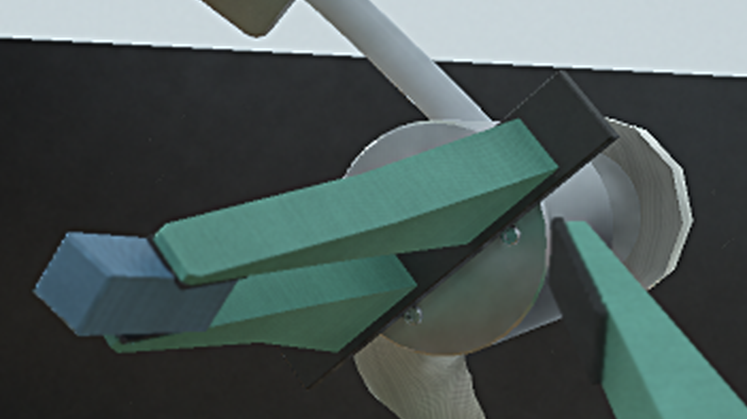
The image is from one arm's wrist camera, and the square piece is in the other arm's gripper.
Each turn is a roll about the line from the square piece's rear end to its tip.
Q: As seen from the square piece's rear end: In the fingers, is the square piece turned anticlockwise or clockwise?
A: Clockwise
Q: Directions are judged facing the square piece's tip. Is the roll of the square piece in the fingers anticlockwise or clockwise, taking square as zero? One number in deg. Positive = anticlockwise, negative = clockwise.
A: 17
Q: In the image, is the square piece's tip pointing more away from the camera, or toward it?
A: Toward
